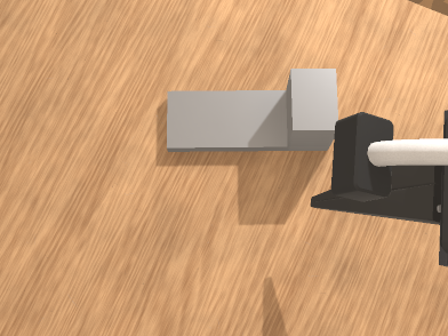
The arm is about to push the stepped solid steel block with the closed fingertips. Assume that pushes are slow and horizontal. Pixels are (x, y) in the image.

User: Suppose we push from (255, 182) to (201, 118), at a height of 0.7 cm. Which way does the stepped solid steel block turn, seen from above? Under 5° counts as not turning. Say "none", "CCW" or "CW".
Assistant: CW
